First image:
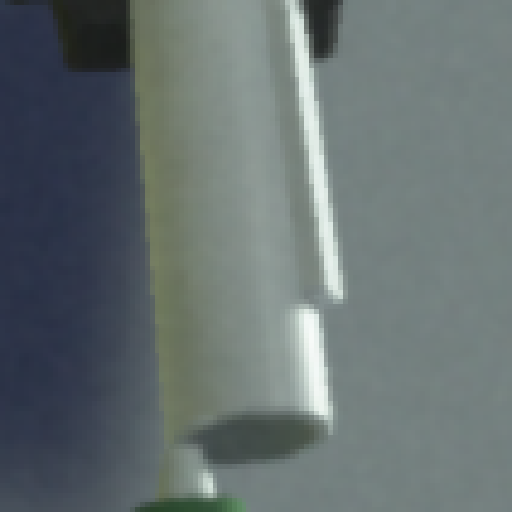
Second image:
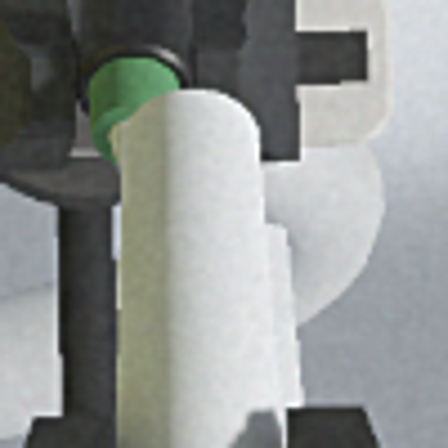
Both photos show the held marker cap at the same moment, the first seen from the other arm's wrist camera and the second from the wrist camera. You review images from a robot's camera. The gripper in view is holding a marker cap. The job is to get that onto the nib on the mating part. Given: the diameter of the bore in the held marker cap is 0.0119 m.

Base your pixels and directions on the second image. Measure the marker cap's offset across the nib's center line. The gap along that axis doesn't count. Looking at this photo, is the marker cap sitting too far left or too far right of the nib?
It's sitting too far right.
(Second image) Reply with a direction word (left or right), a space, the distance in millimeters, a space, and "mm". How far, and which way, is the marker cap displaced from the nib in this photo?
right 6 mm
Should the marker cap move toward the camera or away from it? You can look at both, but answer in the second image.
away
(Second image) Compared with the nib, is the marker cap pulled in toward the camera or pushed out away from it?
Pulled in
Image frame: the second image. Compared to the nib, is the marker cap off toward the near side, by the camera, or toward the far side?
Toward the near side, 6 mm.
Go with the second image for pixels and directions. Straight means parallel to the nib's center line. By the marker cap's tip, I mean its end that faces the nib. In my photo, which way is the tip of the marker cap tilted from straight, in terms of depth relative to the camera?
Away from the camera
